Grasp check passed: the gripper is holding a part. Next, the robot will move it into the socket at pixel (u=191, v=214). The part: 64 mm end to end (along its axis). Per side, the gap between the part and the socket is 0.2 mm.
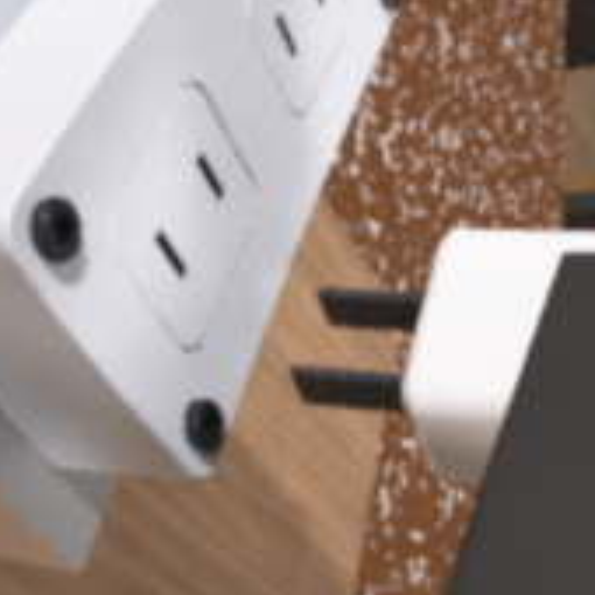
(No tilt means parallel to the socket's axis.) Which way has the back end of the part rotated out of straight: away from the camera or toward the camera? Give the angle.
Away from the camera, 6°
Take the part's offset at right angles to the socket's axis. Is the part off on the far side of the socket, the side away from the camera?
Yes
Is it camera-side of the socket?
No.
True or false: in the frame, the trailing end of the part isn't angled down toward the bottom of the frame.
False
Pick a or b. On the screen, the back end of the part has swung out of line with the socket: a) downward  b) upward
a
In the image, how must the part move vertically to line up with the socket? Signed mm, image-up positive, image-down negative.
+16.0 mm
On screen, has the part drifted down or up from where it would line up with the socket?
Down
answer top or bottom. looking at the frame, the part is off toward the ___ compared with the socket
bottom
